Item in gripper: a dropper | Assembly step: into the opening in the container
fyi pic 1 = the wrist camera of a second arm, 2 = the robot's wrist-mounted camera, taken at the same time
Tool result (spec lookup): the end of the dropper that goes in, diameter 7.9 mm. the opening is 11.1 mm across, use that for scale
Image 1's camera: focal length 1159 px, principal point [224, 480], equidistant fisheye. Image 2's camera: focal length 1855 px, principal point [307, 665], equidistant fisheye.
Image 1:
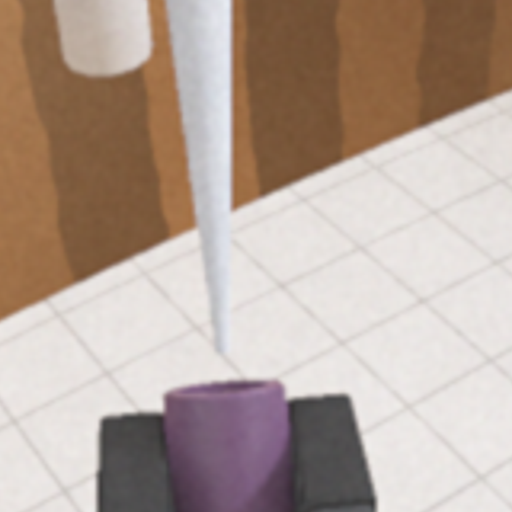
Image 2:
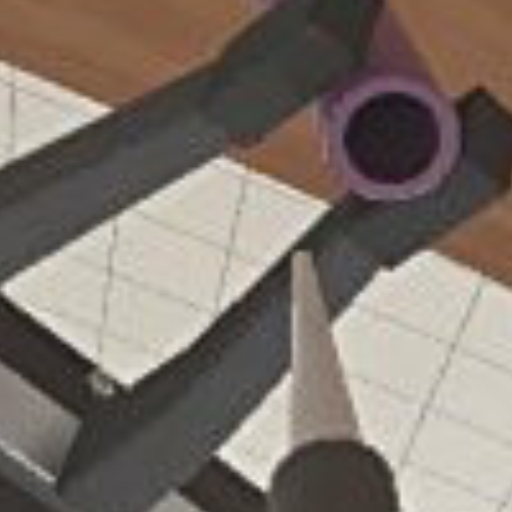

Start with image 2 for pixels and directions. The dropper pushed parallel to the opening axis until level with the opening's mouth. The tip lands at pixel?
[296, 238]

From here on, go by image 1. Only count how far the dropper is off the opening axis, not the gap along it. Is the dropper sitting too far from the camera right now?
No

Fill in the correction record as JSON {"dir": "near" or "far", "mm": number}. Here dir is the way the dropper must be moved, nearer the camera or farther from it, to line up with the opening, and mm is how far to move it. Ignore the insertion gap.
{"dir": "far", "mm": 15.9}

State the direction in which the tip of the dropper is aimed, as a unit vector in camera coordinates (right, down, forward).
[0.07, 0.96, 0.29]

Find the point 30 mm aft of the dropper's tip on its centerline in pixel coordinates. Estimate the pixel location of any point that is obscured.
[203, 74]

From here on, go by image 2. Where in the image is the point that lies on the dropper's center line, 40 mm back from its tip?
[326, 448]

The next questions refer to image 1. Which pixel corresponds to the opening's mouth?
[223, 387]

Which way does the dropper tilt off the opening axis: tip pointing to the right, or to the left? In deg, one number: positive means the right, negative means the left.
-1

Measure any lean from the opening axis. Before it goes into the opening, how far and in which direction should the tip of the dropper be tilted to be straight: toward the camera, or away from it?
5° toward the camera

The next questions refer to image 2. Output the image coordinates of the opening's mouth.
[392, 138]

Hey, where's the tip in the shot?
[301, 257]

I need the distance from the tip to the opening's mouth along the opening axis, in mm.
5.8 mm

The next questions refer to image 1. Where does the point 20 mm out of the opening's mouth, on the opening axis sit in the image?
[208, 224]

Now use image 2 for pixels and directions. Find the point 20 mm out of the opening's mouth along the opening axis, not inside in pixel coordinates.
[420, 198]

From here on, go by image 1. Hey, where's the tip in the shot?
[222, 351]

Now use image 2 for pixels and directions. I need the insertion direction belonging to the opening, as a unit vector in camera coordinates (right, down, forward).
[-0.10, -0.56, 0.82]

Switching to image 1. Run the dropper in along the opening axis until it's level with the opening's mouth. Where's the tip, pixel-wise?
[227, 404]

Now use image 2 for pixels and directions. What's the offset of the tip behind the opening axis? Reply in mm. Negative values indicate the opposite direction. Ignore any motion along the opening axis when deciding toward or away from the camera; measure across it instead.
7.5

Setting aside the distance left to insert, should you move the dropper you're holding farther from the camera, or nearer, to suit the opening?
Nearer
